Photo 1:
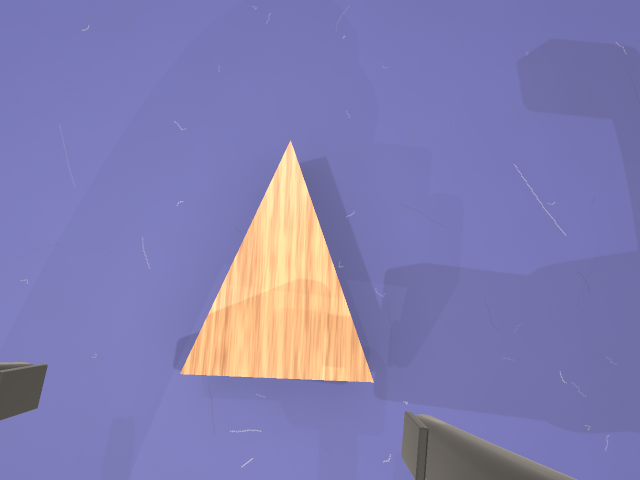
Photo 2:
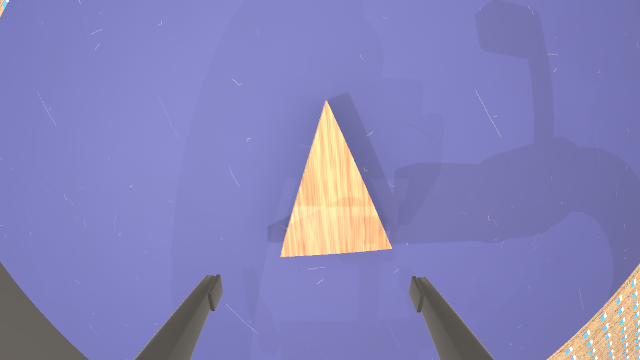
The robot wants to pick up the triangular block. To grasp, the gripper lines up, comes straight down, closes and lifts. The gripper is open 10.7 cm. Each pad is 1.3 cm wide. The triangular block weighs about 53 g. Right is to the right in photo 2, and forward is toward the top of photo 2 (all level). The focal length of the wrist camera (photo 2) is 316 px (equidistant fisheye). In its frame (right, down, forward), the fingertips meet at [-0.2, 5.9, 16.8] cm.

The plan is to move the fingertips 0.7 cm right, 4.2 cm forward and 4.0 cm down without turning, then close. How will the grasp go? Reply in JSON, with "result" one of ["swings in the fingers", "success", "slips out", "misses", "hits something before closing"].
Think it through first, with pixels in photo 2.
Open fingertips: [242, 193] and [411, 194]
Their height above the table: 1.5 cm
Way in: clear.
The fingers overlap it by 1.2 cm from their tips.
Width at the pads: 4.7 cm
Once gripped, the pads press on it about 20° from head-on.
Weight: about 53 g
Center of mass: [332, 200], 0.4 cm horizontally from the middle of where it's gripped
The pads can hold that.
Answer: {"result": "success"}
